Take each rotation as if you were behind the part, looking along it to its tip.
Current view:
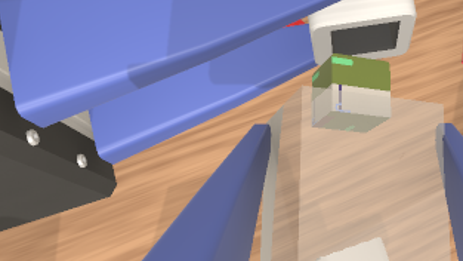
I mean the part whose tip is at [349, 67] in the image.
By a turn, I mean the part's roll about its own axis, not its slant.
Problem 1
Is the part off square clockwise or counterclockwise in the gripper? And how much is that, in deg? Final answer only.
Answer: 22 deg clockwise
